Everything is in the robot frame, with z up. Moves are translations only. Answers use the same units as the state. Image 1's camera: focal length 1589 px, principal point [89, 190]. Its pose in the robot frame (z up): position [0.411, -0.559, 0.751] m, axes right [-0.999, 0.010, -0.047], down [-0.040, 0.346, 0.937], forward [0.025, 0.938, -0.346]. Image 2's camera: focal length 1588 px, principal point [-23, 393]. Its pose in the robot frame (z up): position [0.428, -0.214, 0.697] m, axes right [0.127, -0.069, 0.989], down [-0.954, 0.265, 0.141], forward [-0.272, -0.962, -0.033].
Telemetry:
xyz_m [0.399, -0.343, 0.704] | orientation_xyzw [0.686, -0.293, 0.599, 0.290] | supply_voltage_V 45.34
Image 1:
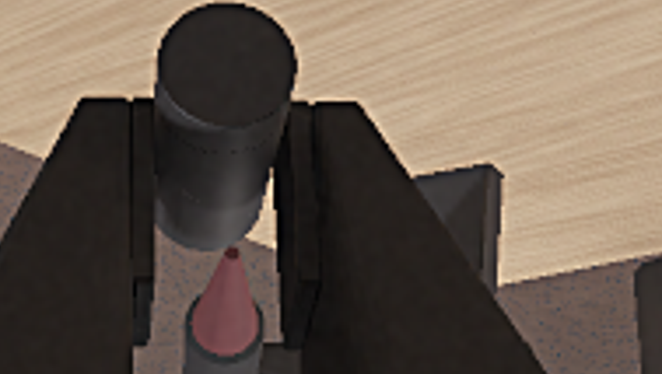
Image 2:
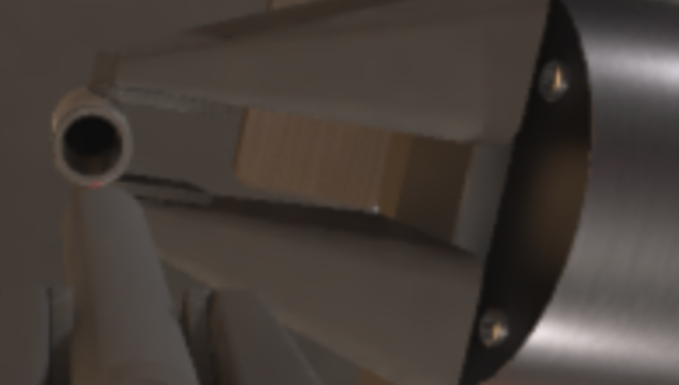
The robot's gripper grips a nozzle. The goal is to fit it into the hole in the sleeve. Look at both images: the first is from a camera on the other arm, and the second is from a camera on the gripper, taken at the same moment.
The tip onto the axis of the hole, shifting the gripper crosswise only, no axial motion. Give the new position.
[0.403, -0.343, 0.703]
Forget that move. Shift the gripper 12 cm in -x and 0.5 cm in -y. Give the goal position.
[0.279, -0.348, 0.704]
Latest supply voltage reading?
45.34 V
